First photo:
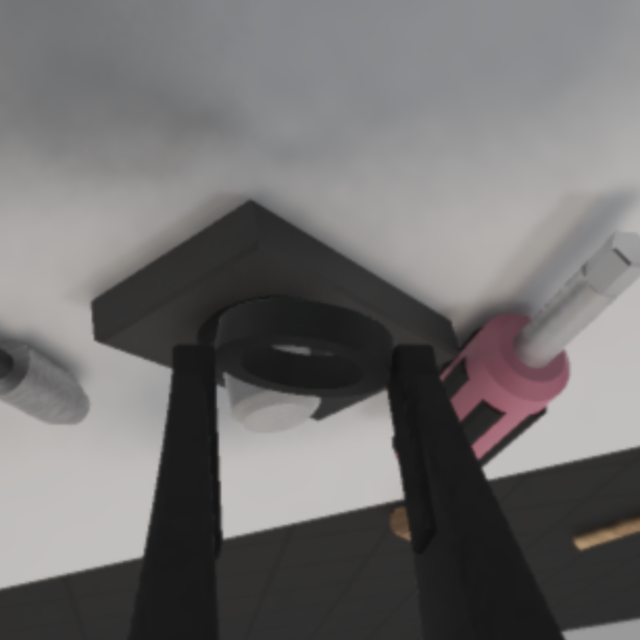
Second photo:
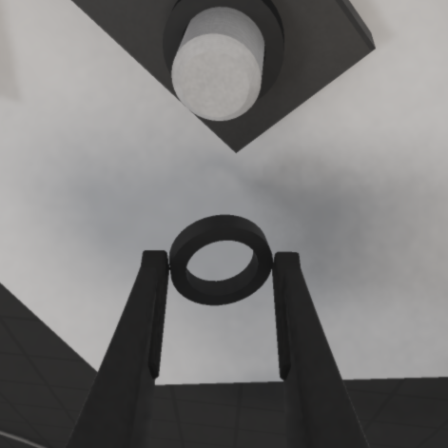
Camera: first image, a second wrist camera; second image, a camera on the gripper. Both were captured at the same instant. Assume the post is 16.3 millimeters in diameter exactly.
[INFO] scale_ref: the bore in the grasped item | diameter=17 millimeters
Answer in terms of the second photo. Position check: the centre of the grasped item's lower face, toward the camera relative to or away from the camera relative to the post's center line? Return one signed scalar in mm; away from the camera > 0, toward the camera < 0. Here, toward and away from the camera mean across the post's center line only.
39.7
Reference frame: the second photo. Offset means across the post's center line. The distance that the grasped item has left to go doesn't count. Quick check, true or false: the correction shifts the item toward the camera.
True
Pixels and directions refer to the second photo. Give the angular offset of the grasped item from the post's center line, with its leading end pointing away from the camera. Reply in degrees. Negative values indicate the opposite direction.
12
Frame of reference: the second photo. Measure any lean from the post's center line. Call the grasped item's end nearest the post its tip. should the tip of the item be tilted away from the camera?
no
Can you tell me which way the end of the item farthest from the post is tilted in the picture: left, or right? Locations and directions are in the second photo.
Right
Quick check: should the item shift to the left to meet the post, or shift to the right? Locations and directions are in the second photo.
It should shift to the left.
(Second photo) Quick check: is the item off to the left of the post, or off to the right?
It's off to the right.
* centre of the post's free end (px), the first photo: (277, 418)
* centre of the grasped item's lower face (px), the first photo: (305, 333)
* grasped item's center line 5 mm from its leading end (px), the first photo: (301, 367)
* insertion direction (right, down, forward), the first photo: [-0.17, -0.87, 0.46]
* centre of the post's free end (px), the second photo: (214, 86)
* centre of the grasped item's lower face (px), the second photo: (218, 255)
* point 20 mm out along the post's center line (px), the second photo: (198, 152)
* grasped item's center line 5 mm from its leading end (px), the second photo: (222, 268)
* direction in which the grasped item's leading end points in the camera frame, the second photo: [-0.17, -0.63, 0.76]
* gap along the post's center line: 5.0 mm
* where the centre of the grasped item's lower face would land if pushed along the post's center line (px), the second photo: (221, 240)
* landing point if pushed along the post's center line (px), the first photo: (299, 302)
